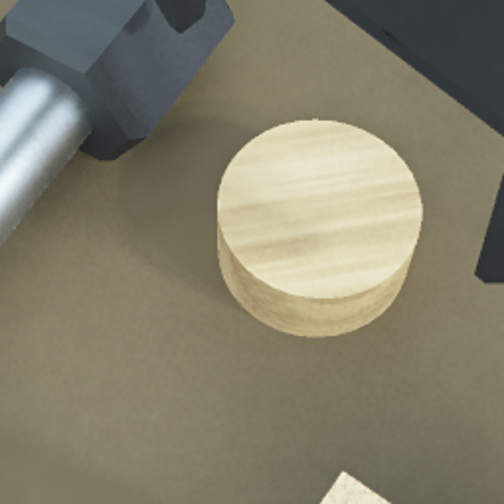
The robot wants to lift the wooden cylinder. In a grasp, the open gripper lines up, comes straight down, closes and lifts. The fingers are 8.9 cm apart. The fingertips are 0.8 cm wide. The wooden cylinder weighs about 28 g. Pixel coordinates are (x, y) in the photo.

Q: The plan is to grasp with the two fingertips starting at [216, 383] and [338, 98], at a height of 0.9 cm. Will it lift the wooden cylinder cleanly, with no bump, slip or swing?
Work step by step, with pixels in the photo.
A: Way in: clear.
The fingers overlap it by 1.4 cm from their tips.
Width at the pads: 4.9 cm
Once gripped, the pads press on it about 5° from head-on.
Weight: about 28 g
Center of mass: [316, 227], 0.8 cm horizontally from the middle of where it's gripped
The pads can hold that.
Answer: Yes
